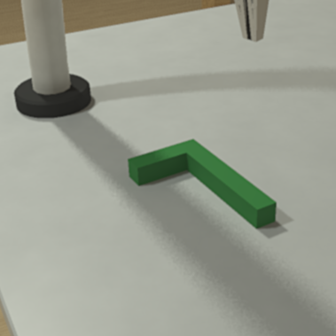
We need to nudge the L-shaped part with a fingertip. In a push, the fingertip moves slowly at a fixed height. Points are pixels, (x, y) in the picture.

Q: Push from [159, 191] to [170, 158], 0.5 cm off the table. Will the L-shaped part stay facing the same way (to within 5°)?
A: No.
